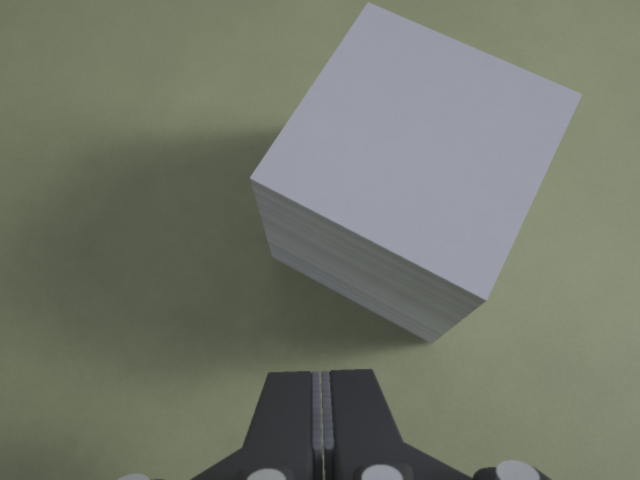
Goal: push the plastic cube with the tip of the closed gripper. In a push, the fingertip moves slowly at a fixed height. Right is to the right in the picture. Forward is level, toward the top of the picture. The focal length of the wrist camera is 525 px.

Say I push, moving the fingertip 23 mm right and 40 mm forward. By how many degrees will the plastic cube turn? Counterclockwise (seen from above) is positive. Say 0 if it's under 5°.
30

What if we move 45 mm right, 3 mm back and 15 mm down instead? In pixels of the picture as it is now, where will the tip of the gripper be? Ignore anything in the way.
(551, 443)

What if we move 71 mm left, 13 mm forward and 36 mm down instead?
(33, 368)

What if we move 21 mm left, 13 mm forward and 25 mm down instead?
(227, 366)

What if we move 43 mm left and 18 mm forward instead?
(90, 323)

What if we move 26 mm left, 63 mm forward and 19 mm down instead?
(216, 153)

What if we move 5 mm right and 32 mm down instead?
(343, 426)
